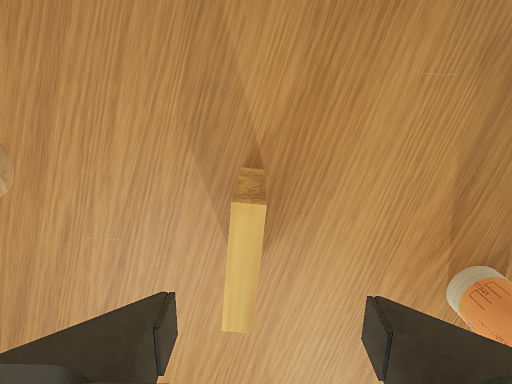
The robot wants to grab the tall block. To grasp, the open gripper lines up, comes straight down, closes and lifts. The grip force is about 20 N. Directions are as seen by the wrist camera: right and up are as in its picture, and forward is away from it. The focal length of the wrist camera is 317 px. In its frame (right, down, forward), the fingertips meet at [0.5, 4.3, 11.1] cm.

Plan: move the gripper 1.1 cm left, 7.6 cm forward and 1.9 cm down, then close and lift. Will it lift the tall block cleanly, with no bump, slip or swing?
Yes
